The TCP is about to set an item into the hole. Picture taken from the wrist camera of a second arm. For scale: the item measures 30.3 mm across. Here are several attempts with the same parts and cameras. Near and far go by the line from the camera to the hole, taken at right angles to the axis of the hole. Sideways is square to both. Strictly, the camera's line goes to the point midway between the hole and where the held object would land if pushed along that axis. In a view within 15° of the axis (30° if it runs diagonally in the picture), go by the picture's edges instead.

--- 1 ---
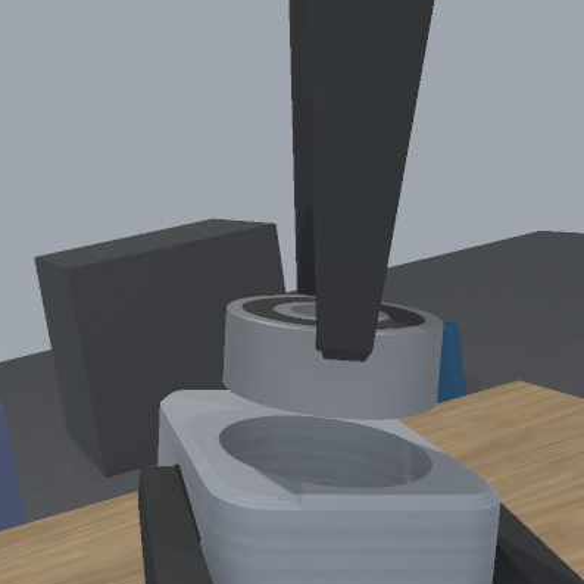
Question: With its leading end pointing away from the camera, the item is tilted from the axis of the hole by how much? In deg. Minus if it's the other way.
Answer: 0
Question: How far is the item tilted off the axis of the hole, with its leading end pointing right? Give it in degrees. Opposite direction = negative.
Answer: 0
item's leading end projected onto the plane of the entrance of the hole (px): (321, 447)

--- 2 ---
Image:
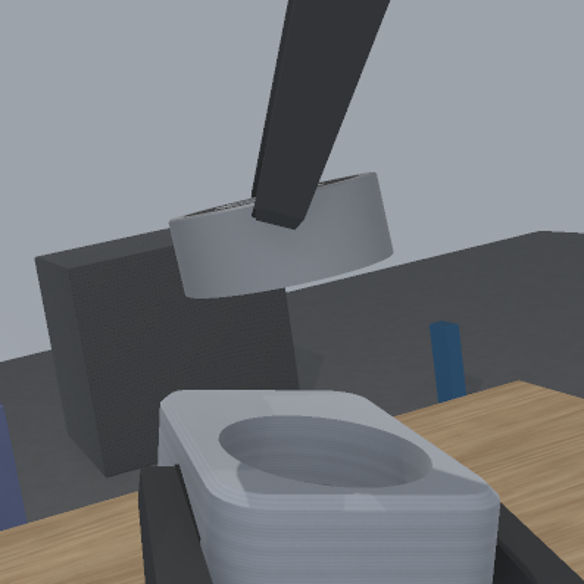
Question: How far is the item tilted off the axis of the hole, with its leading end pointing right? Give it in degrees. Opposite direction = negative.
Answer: 15
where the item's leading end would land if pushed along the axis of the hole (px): (275, 443)

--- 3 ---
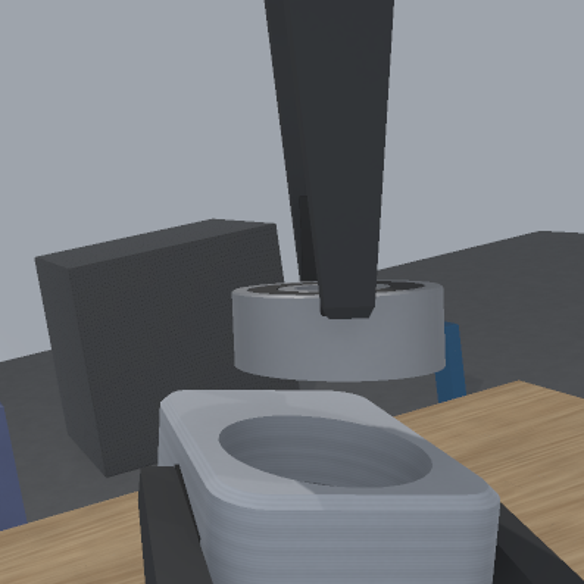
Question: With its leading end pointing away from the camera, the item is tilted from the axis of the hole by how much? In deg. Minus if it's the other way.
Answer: -4
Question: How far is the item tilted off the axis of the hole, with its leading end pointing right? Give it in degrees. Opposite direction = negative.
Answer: 6
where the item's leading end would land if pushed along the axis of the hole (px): (330, 441)

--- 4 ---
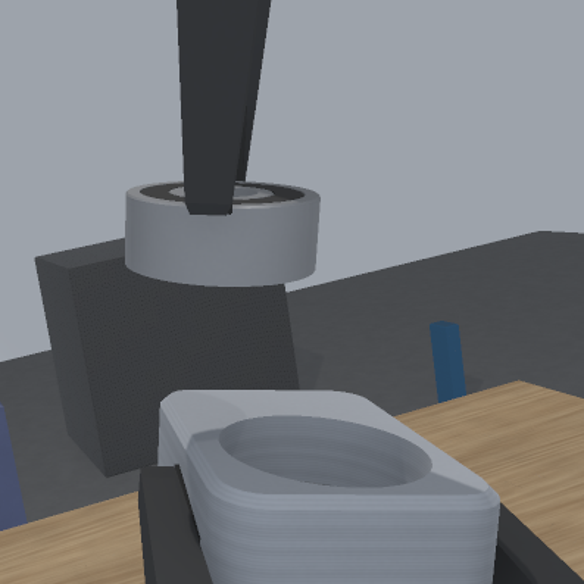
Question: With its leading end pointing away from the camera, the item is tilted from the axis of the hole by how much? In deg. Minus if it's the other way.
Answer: 6
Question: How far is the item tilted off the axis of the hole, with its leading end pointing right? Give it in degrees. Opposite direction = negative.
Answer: 0
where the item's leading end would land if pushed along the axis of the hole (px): (210, 419)

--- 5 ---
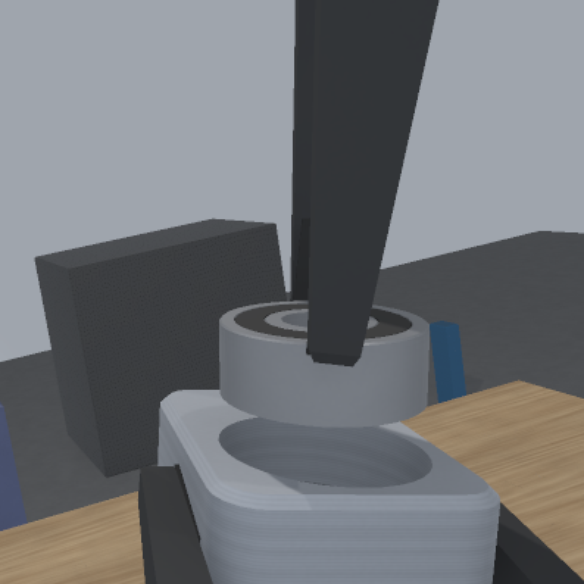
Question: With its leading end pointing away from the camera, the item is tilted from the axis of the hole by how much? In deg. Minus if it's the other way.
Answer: 2
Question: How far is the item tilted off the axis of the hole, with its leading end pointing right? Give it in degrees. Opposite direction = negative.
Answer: 3
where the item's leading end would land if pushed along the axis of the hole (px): (316, 439)

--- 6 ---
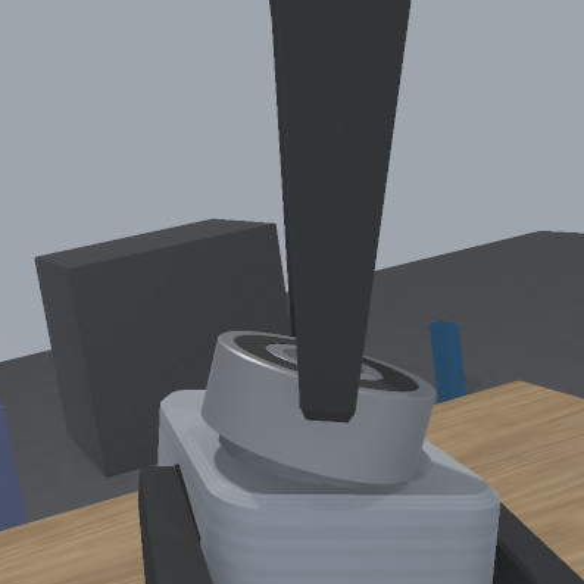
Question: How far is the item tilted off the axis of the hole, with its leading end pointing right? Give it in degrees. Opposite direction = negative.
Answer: -10
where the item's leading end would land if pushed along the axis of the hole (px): (302, 458)

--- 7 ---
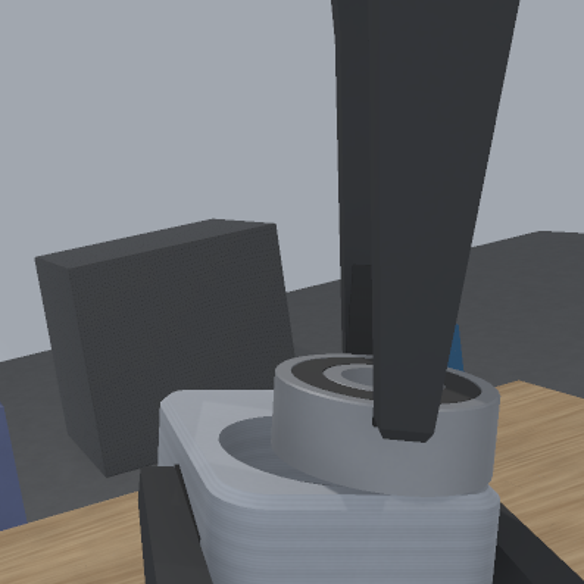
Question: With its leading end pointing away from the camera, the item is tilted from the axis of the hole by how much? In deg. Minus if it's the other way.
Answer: 0
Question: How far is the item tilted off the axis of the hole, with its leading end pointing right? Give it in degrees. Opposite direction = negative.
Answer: 0
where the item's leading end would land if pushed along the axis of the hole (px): (376, 455)
